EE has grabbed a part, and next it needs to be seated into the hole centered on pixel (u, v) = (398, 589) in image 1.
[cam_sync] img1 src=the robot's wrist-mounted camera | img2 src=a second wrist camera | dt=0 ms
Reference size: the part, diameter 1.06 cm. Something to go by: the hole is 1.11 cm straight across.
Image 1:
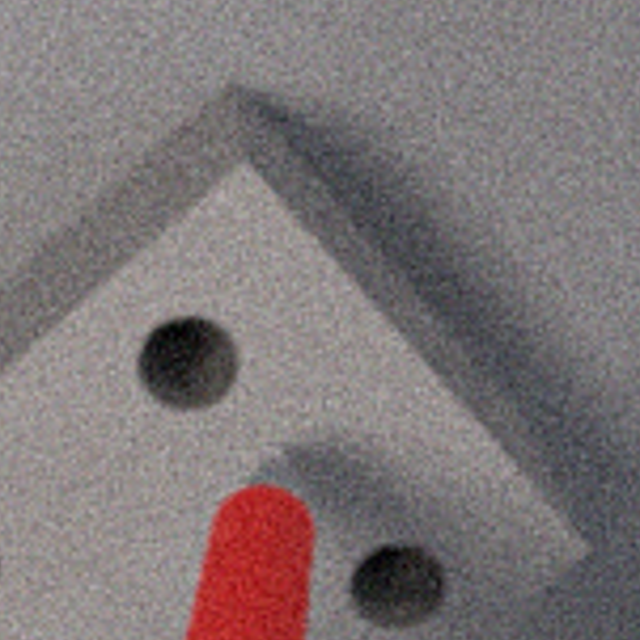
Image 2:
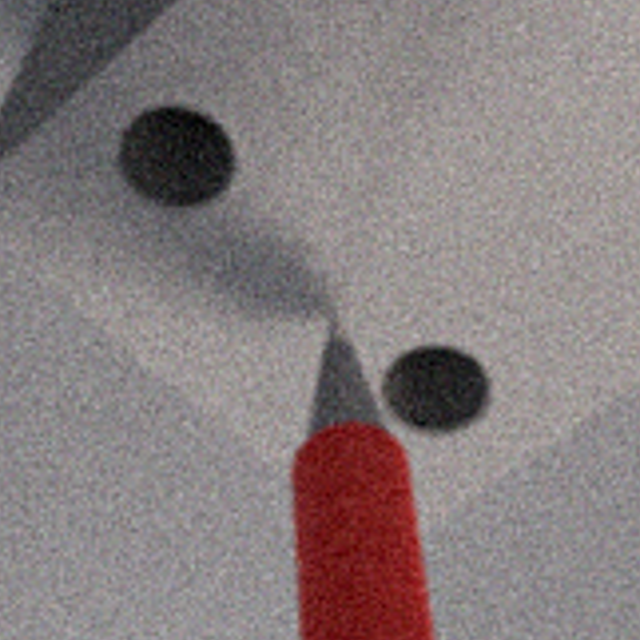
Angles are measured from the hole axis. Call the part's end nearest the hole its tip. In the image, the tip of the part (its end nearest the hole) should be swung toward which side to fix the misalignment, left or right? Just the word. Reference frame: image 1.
left
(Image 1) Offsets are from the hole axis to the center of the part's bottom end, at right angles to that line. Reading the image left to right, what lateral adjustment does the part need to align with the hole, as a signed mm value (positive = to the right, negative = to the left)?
+10.2 mm
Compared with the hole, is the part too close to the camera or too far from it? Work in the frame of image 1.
Too close
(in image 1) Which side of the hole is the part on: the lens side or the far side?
the lens side
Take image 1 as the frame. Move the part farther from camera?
Yes
